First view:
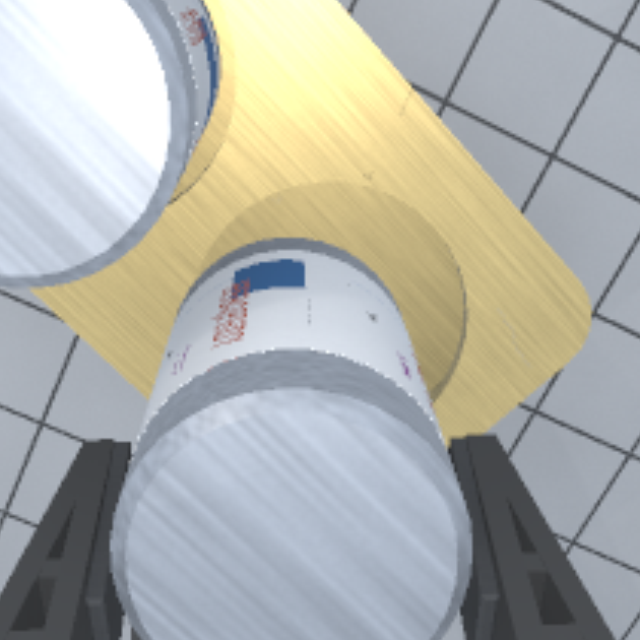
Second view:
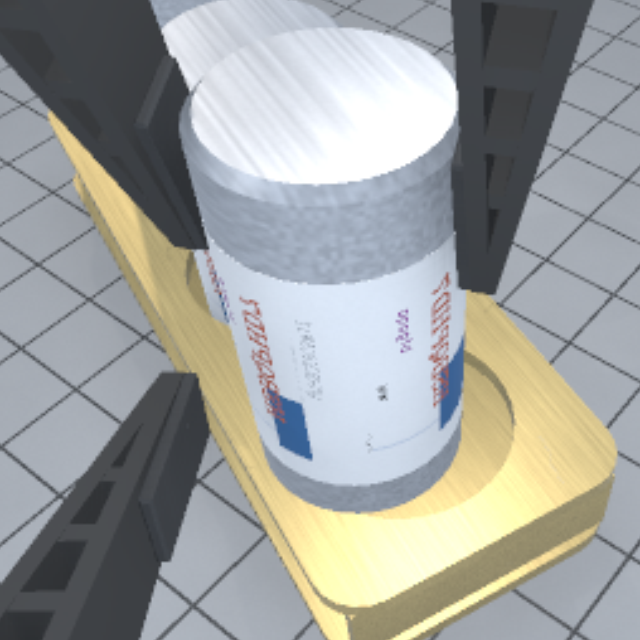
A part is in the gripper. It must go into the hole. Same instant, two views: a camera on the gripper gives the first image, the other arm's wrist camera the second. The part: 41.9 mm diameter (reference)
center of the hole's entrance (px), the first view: x=328, y=323
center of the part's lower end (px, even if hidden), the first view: x=288, y=352
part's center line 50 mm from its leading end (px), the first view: x=289, y=461
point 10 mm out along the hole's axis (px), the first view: x=330, y=340
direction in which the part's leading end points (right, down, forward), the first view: [0.01, -0.41, 0.91]
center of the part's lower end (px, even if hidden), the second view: x=362, y=433
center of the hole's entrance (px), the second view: x=400, y=420
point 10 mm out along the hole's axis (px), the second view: x=399, y=391
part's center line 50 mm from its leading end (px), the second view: x=343, y=259
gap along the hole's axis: 0 mm
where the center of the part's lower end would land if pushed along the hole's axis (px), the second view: x=362, y=433
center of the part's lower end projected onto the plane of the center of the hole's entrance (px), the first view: x=288, y=351
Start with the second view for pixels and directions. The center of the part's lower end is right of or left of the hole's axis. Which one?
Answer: left
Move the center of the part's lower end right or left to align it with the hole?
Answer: right
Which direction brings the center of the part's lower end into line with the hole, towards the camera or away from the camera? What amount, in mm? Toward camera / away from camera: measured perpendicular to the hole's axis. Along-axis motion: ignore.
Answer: away, 3 mm
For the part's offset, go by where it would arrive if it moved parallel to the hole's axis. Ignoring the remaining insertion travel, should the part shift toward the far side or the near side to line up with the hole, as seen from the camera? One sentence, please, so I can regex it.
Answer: It should shift toward the far side.
